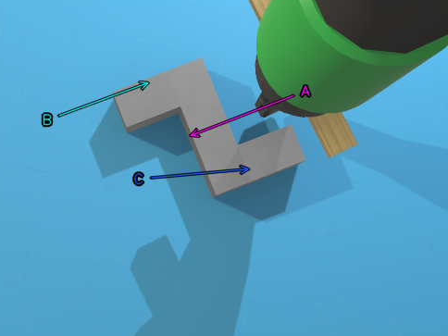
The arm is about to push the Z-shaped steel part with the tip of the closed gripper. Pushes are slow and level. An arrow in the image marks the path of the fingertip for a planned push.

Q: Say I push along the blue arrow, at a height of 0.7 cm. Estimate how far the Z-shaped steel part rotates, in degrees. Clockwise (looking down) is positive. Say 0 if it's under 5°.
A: -33
